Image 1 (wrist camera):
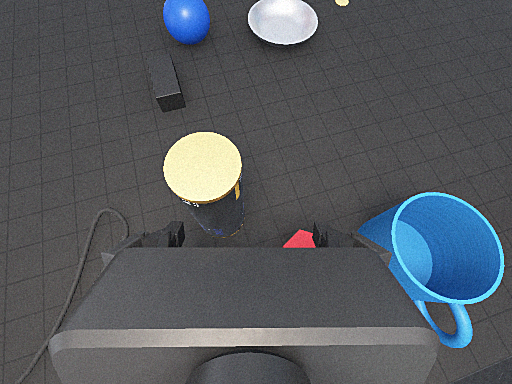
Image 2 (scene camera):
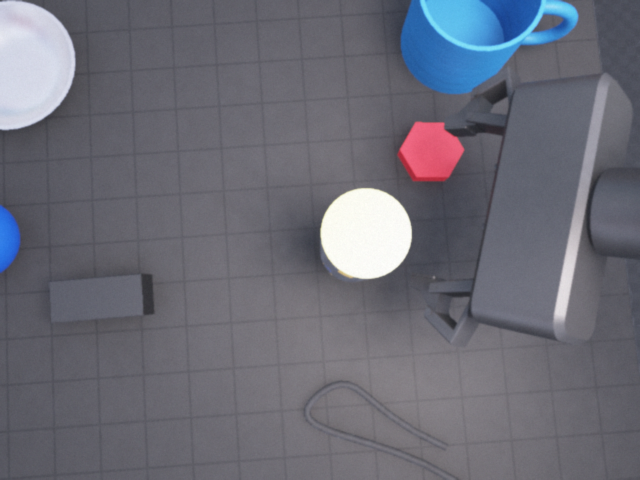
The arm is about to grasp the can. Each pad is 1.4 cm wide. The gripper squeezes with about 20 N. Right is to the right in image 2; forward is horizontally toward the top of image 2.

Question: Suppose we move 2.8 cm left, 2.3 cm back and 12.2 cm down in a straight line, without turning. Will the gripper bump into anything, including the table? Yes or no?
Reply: Yes
